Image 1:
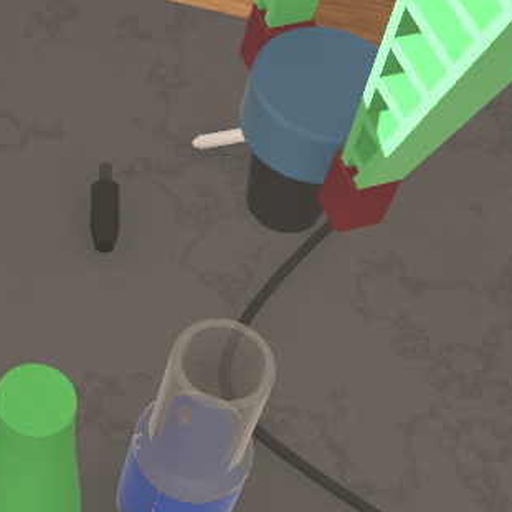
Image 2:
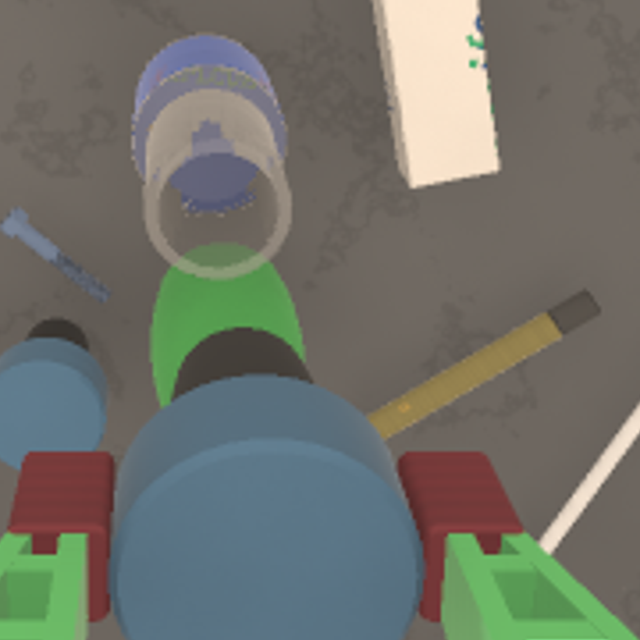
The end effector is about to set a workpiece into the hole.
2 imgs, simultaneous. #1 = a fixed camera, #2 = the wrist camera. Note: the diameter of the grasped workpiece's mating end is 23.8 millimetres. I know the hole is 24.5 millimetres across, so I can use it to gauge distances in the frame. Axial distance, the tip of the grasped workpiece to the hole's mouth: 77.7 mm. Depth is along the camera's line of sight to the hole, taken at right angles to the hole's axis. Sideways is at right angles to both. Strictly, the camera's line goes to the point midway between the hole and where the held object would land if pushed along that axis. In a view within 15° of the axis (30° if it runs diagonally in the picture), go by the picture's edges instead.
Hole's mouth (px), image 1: (223, 362)
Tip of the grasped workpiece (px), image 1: (284, 201)
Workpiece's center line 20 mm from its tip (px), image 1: (303, 150)
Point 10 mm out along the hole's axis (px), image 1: (230, 344)
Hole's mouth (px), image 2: (218, 211)
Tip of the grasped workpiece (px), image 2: (241, 388)
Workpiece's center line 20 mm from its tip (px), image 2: (251, 462)
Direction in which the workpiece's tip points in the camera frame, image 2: [-0.01, -0.29, 0.96]
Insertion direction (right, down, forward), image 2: [-0.01, -0.29, 0.96]
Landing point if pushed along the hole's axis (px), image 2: (218, 210)
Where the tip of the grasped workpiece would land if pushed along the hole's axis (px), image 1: (224, 363)
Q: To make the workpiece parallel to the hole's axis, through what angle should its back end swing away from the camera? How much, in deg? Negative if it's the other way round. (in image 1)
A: 0
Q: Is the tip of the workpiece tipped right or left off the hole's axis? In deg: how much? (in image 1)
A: 0 degrees
